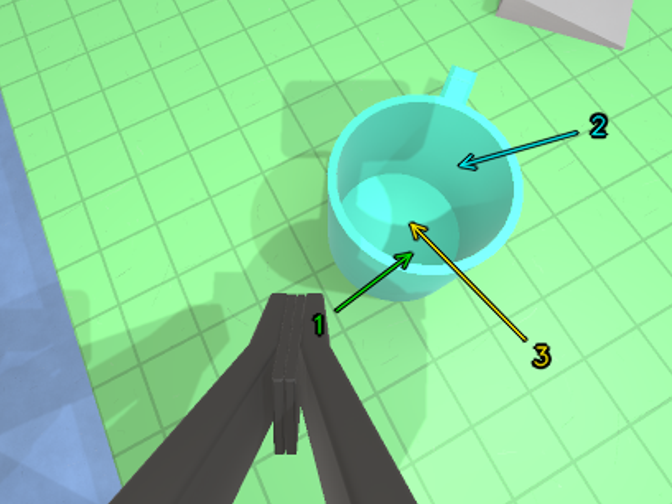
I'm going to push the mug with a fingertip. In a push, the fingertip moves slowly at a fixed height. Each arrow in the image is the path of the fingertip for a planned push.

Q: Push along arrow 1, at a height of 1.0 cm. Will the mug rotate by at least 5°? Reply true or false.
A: true
